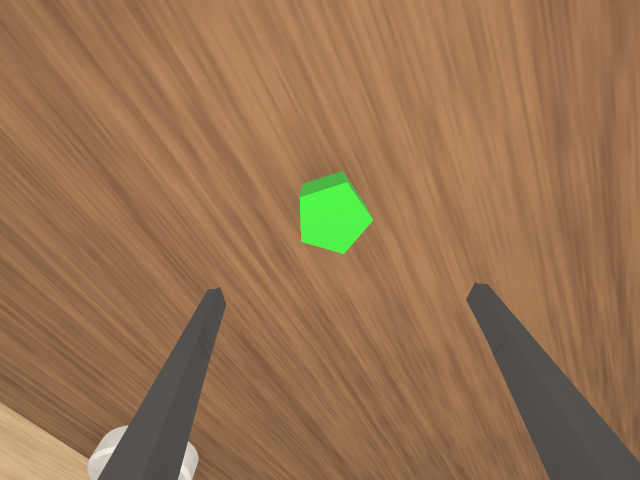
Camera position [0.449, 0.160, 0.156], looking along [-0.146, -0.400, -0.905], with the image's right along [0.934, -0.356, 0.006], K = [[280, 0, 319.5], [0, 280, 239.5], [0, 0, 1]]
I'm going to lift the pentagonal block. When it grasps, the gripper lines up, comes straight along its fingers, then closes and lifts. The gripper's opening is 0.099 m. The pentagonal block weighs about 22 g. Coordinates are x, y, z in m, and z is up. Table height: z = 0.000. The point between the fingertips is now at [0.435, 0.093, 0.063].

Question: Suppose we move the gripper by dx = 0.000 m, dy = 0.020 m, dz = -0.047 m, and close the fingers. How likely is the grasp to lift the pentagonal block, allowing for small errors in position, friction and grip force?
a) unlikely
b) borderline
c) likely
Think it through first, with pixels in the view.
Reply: Open fingertips: [231, 212] and [420, 208]
Their height above the table: 0.017 m
Way in: clear.
The fingers overlap it by 0.011 m from their tips.
Width at the pads: 0.035 m
Once gripped, the pads press on it head-on.
Weight: about 22 g
Center of mass: [331, 211]
The pads can hold that.
Answer: c

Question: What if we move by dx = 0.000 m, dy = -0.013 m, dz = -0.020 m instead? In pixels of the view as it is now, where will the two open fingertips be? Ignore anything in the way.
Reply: [249, 291] and [453, 287]

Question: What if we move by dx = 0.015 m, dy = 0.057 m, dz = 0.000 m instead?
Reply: [176, 143] and [493, 136]
